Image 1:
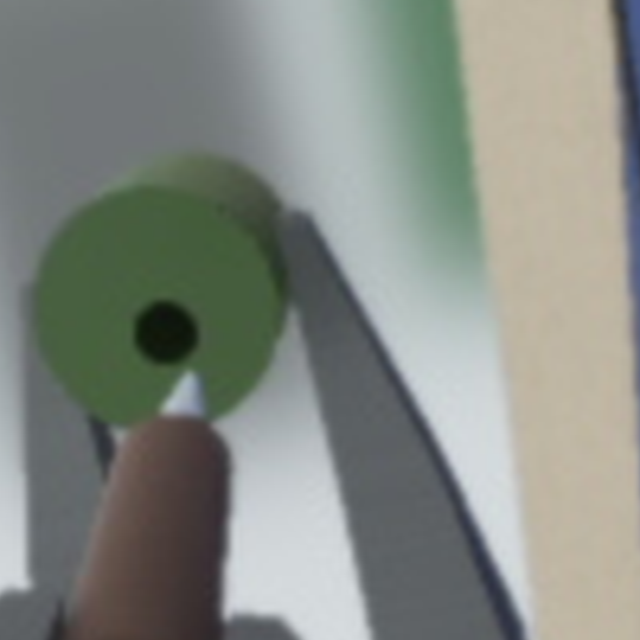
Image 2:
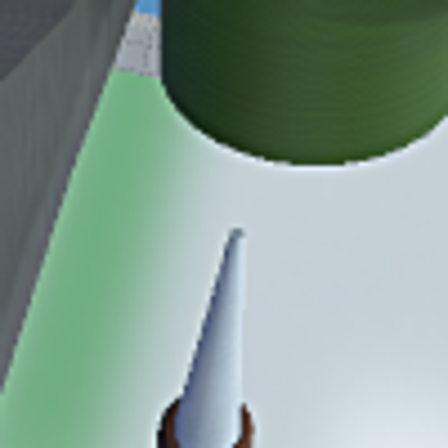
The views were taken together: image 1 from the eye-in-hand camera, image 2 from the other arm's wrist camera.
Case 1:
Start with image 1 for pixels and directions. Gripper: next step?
Tilt the gripped item's tail end 5° left, pivoting on its leading end. Shift the gripped item 7.5 mm left and 0.5 mm up in the image. Then guide it straight in.
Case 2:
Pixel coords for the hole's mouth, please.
[165, 333]
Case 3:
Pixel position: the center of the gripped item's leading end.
[190, 380]
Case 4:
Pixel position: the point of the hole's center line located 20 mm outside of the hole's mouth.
[143, 364]
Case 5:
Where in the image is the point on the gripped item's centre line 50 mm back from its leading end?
[169, 500]
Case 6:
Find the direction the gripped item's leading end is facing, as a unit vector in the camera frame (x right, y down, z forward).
[0.01, -0.37, 0.93]
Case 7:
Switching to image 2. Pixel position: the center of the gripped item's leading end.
[237, 233]
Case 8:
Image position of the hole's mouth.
[302, 73]
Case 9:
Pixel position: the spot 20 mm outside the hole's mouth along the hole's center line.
[295, 192]
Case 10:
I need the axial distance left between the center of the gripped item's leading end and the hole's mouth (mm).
25.9 mm
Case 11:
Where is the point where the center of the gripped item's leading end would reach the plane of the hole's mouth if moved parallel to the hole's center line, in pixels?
[242, 80]
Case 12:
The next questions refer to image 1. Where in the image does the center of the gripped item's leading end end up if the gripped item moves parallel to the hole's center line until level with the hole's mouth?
[214, 337]
